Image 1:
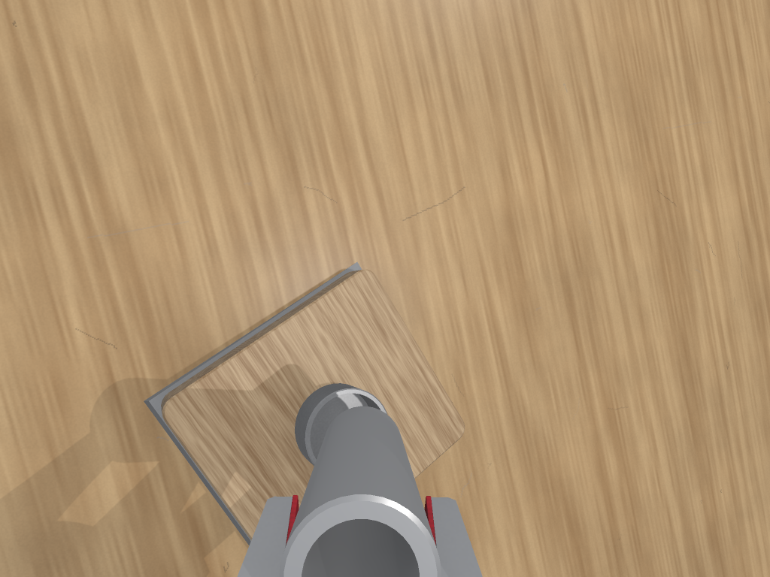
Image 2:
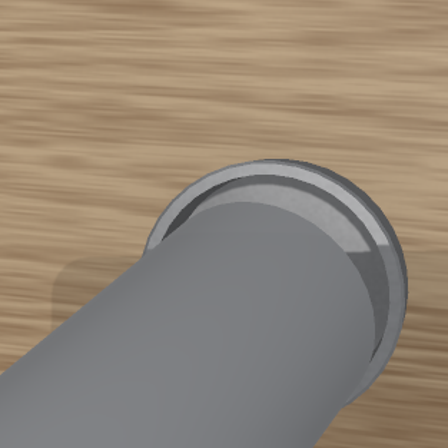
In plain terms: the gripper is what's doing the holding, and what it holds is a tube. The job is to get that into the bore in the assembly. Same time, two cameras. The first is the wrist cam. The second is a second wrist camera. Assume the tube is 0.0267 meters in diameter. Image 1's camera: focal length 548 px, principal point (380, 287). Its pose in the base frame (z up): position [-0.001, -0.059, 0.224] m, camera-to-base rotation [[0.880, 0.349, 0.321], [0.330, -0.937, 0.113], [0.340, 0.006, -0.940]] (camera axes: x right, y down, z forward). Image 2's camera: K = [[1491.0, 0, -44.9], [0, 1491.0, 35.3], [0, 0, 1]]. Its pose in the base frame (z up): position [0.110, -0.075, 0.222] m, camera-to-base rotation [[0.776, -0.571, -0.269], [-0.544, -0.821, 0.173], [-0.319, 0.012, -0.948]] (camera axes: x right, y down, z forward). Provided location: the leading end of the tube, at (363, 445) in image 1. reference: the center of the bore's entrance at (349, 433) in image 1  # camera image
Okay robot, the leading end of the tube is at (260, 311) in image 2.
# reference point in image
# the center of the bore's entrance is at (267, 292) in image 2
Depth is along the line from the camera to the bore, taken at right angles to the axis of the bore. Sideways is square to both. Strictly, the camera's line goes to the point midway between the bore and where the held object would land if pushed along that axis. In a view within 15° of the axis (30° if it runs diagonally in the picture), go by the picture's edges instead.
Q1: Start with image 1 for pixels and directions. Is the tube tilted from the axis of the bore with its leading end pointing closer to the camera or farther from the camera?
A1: farther
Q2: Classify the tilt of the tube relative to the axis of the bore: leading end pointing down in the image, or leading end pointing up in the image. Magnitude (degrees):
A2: up, 11°
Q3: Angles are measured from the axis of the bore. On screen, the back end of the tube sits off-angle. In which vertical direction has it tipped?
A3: Down
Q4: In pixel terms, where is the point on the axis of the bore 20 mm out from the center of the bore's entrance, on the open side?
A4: (370, 446)
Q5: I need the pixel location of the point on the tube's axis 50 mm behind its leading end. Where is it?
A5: (362, 490)
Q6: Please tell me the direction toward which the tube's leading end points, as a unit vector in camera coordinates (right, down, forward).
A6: [-0.03, 0.06, 1.00]
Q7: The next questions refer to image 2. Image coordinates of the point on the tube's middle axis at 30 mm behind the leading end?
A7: (153, 425)
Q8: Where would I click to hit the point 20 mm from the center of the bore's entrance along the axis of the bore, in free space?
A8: (246, 310)
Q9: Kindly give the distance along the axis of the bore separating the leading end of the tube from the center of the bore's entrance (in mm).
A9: 14 mm
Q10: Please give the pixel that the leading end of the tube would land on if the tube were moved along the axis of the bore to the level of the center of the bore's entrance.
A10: (274, 299)
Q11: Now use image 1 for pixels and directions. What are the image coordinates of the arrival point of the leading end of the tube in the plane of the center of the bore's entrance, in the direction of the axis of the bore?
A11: (348, 437)
